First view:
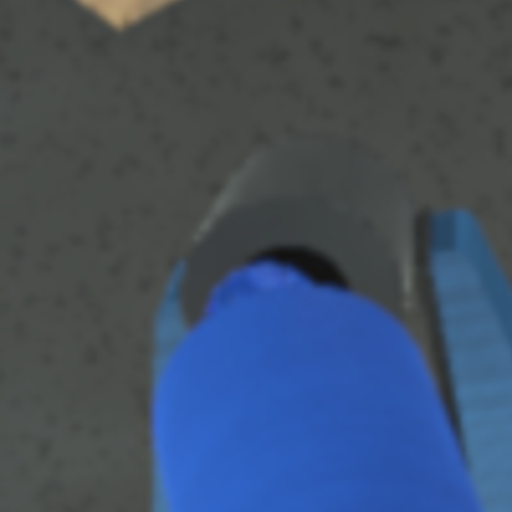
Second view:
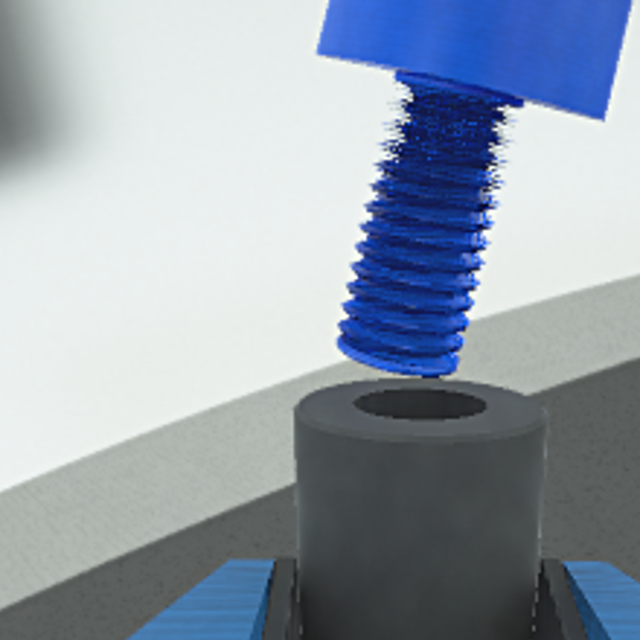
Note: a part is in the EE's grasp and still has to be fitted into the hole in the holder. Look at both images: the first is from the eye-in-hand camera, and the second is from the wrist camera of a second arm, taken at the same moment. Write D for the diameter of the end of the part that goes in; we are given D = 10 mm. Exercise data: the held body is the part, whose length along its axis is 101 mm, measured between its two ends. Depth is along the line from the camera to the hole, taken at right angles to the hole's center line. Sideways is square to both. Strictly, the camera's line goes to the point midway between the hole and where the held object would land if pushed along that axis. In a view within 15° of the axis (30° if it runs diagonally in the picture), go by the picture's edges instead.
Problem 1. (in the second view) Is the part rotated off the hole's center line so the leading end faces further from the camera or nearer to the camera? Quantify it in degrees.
5 degrees further
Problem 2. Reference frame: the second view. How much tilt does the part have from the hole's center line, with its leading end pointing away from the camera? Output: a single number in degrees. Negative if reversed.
5
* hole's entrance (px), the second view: (421, 403)
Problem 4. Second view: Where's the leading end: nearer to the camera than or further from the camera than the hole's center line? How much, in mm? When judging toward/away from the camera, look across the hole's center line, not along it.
0.2 mm further
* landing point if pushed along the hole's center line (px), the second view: (395, 402)
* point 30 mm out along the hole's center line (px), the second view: (425, 19)
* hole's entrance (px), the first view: (291, 300)
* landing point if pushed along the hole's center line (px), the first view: (268, 301)
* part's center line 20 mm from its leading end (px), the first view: (291, 405)
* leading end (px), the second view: (395, 357)
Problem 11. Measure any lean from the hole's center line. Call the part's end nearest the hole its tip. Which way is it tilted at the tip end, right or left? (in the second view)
left
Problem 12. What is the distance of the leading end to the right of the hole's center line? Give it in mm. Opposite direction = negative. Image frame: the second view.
-2.0
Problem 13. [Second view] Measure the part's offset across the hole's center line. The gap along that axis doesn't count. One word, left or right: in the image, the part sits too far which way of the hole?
left
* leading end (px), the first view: (263, 314)
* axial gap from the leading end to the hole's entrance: 3.6 mm
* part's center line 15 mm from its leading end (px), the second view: (439, 170)
